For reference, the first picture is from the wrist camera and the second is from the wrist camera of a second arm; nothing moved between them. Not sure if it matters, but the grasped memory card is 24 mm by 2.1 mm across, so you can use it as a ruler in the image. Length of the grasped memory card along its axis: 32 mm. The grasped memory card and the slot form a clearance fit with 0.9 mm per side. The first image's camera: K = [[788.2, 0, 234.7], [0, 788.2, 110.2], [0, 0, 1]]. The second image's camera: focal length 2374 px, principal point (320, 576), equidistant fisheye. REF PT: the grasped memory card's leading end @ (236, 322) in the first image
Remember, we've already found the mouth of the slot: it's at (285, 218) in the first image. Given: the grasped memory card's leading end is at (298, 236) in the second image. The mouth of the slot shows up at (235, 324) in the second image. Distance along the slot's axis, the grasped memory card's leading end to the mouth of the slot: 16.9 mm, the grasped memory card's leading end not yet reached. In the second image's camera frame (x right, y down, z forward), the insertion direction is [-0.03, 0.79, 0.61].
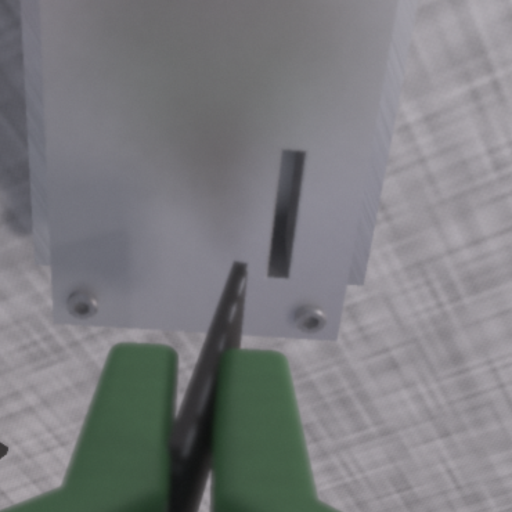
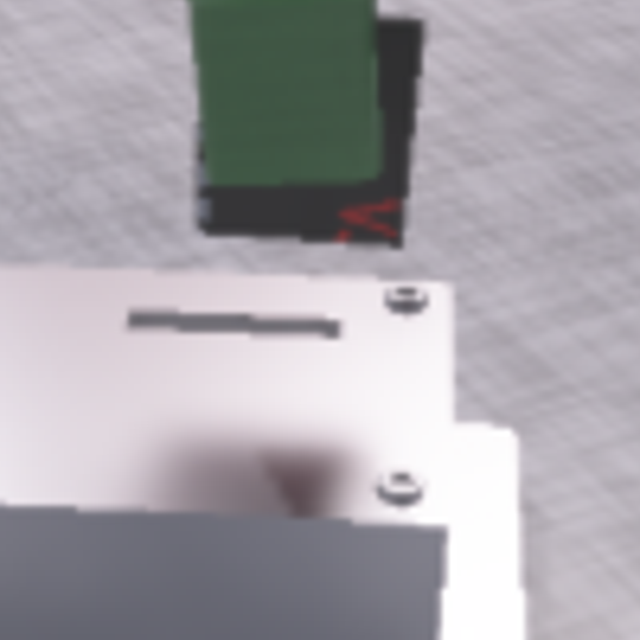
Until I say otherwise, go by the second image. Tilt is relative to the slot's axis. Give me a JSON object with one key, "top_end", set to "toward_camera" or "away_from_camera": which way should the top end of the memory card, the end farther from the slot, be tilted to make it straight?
{"top_end": "away_from_camera"}
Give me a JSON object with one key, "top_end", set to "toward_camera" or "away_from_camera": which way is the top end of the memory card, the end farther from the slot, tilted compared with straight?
{"top_end": "toward_camera"}
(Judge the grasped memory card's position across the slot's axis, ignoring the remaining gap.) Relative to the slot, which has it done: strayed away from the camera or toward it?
toward
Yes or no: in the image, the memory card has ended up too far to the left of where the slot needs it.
No
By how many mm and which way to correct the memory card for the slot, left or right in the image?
7.4 mm left
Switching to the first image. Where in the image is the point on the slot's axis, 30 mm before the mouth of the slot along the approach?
(296, 351)
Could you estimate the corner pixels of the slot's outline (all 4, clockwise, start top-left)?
(282, 151), (306, 152), (288, 280), (266, 278)
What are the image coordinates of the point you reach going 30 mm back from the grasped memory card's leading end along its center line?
(178, 499)
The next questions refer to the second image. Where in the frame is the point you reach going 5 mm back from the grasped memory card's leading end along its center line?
(300, 204)
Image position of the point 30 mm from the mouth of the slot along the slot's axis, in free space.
(237, 103)
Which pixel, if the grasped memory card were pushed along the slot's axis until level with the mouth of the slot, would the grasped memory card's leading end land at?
(295, 359)
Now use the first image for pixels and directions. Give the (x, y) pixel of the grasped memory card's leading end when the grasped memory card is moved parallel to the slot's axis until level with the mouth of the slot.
(236, 252)
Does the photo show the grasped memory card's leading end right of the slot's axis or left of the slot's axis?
Left
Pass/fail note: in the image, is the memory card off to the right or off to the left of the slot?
Off to the left
